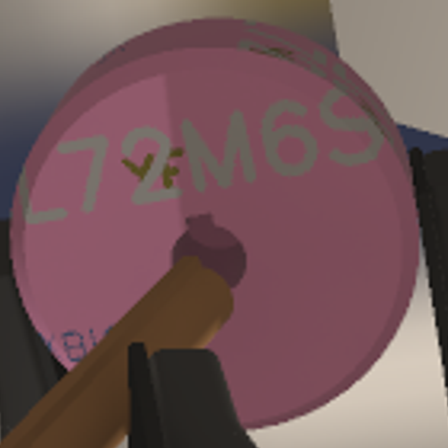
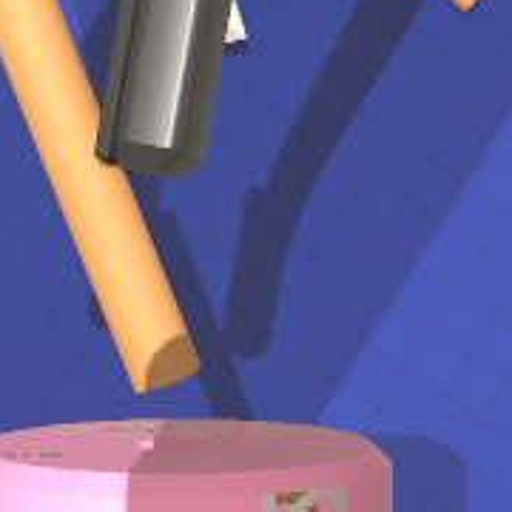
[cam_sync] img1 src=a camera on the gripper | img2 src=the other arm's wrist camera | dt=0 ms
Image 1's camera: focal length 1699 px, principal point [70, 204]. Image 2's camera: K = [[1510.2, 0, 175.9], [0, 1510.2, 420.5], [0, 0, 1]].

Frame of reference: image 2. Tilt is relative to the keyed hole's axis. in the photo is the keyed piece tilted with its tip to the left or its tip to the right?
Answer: right
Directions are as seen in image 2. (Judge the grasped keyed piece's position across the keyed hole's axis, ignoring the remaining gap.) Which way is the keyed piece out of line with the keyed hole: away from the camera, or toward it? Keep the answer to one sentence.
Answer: It is out of line toward the camera.
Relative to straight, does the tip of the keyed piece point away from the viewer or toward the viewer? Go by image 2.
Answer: away
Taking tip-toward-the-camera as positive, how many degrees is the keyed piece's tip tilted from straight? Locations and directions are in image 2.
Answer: -4 degrees
